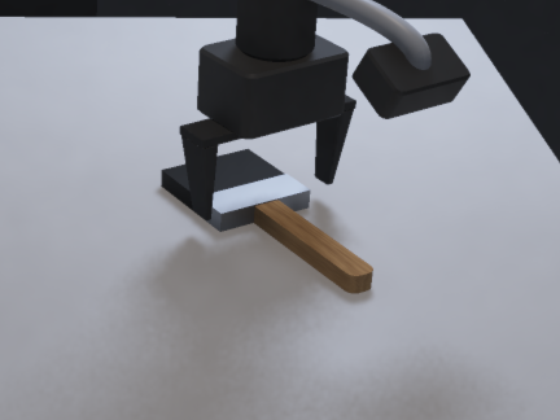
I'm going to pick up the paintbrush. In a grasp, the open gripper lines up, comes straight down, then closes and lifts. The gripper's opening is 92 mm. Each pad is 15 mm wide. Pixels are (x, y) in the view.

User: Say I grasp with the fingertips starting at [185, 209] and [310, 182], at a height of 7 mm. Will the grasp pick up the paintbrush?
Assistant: Yes
